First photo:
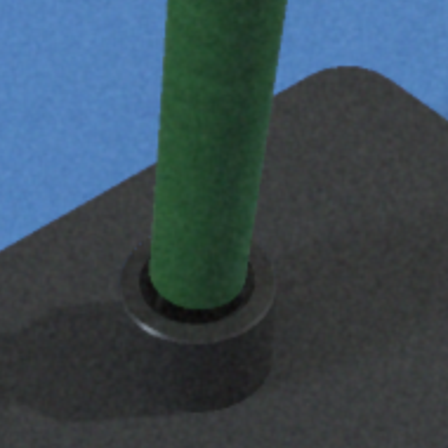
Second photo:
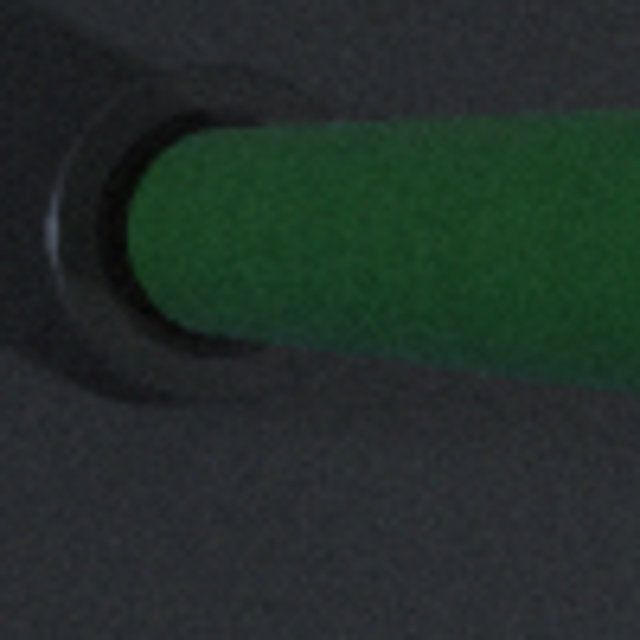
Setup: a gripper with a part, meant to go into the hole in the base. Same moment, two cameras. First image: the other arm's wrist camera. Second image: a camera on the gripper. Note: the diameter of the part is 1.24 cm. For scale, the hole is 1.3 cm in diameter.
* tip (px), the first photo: (197, 271)
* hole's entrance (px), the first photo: (197, 280)
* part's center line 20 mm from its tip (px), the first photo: (209, 161)
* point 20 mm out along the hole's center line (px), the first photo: (194, 168)
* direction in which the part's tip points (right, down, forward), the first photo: [-0.04, 0.60, 0.80]
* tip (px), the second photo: (227, 232)
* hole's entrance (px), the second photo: (217, 234)
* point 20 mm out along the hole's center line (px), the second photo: (315, 213)
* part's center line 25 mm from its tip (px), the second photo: (378, 239)
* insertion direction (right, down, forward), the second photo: [-0.27, -0.02, 0.96]
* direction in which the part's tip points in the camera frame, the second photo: [-0.32, -0.09, 0.94]
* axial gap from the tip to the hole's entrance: 1.7 mm
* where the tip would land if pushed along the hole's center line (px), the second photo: (219, 234)
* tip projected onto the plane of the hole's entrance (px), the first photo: (198, 280)
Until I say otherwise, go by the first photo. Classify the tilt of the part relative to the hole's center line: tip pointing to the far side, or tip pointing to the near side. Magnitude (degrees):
far side, 2.1°
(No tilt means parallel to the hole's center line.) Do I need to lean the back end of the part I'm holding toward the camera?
No.
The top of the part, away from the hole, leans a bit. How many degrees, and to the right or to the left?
4.6° to the right
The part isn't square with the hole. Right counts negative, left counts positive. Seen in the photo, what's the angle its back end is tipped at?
-4.6°
